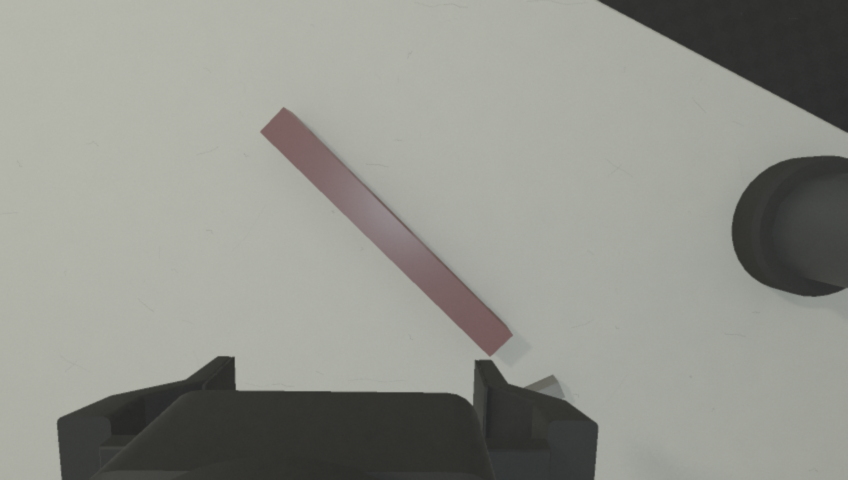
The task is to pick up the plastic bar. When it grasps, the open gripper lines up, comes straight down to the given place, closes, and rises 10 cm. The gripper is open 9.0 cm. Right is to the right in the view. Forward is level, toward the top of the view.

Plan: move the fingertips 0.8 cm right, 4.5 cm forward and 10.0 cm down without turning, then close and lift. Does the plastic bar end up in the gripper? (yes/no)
no

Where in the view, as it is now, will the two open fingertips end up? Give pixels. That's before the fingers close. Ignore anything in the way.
(313, 236) and (464, 239)
